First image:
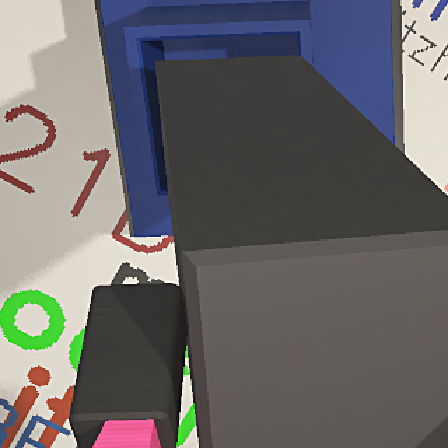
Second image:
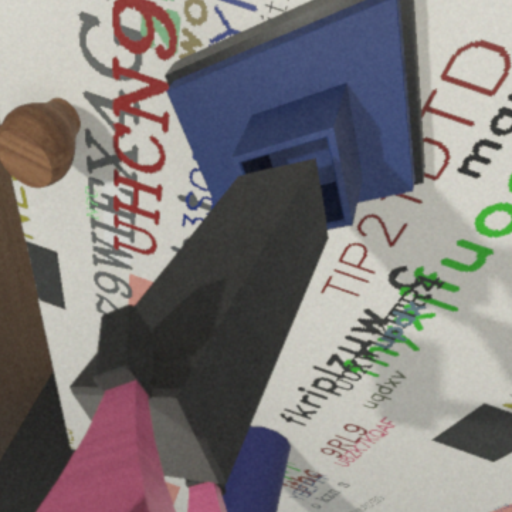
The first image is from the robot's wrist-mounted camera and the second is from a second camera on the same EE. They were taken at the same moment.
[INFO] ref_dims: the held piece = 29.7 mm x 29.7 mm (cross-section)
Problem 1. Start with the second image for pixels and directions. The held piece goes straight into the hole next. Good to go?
No. Swing the held piece's rear end 6° right and 8° to the far side, pivoting on its leading end. Shift the held piece 2.1 mm to the far side. Then guide it straight in.
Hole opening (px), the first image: (226, 115)
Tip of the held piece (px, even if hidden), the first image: (233, 129)
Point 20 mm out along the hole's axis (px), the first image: (218, 138)
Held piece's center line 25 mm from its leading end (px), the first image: (245, 157)
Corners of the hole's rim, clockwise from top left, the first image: (139, 41), (296, 34), (306, 185), (160, 192)
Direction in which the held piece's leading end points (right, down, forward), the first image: [-0.23, -0.41, 0.88]
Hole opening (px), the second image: (293, 192)
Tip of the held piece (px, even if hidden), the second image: (284, 206)
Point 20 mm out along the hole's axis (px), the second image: (282, 222)
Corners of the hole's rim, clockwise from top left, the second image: (240, 163), (326, 138), (343, 220), (266, 235)
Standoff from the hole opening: 13.0 mm
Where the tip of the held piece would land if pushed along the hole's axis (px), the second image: (291, 186)
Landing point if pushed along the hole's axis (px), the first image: (237, 115)

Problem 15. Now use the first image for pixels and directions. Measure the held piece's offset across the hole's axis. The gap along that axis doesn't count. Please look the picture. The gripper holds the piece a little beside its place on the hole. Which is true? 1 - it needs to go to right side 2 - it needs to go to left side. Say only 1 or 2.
2

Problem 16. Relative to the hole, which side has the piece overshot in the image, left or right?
Right
